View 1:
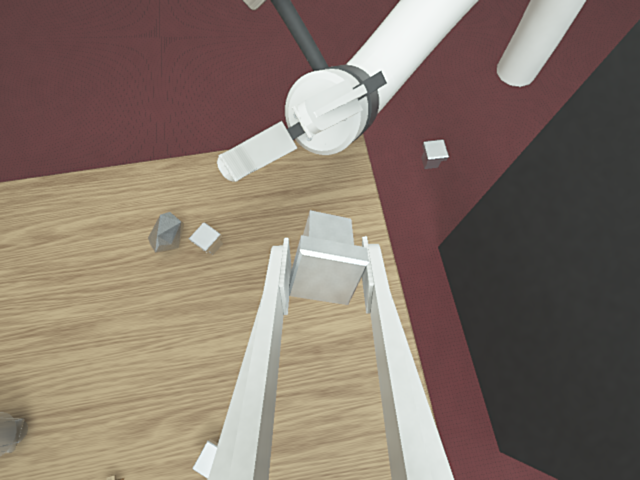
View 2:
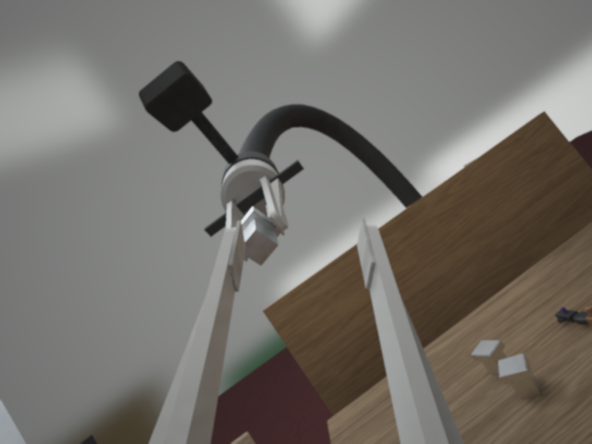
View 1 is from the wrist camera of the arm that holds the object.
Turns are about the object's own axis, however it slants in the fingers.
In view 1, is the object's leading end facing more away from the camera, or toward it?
away
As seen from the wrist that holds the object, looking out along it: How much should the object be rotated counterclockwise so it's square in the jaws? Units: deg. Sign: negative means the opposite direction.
16
